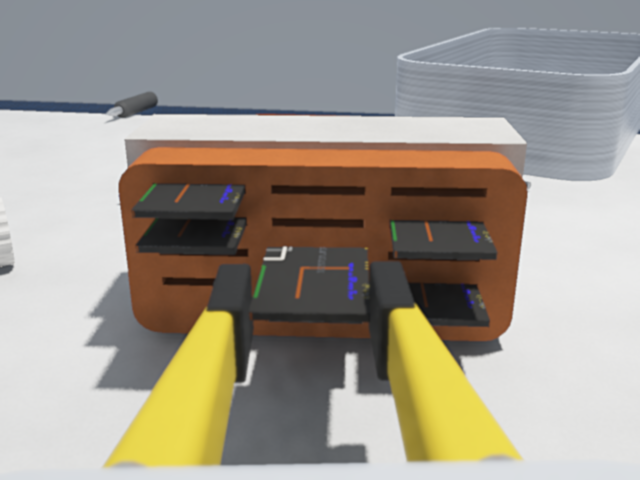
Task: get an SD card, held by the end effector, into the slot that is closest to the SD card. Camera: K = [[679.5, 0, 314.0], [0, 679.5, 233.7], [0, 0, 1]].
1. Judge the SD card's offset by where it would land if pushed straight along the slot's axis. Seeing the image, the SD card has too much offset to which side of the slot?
The right
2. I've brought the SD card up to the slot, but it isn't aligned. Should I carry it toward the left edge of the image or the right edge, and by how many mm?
The left edge, 1 mm
